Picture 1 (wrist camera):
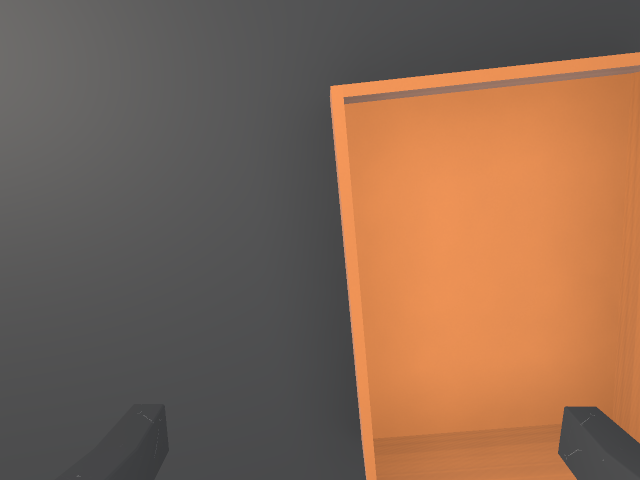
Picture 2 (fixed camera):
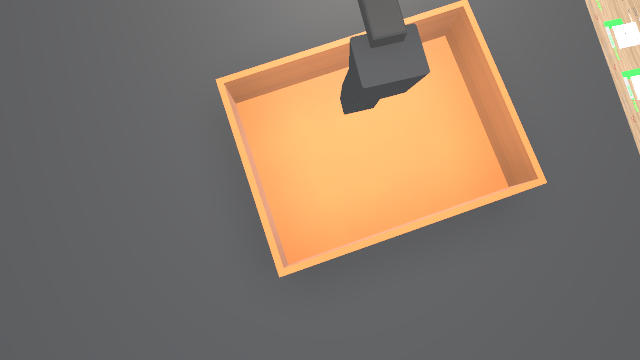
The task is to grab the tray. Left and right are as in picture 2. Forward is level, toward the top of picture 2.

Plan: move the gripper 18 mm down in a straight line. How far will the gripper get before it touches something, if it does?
All the way
